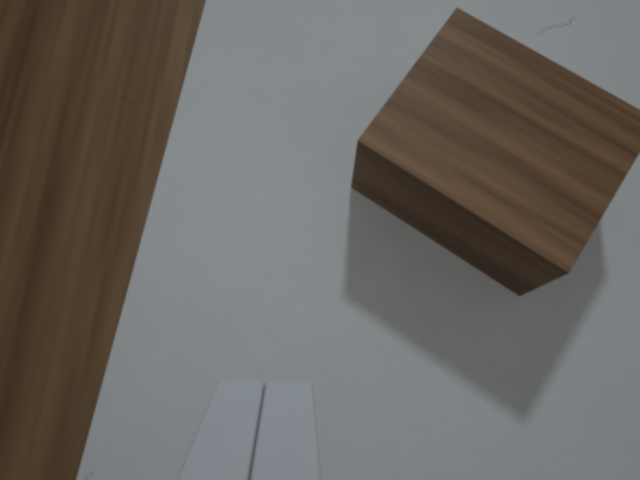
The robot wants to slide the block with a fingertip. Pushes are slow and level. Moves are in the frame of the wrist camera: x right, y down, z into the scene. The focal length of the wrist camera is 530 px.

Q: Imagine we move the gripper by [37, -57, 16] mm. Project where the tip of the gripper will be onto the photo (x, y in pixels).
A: [451, 115]

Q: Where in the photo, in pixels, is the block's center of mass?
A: [489, 157]

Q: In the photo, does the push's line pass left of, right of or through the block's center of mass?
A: Left of it

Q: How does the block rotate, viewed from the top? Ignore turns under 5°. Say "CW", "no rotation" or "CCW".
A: CW

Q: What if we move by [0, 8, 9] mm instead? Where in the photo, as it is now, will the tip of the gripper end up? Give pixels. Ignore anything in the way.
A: [271, 435]
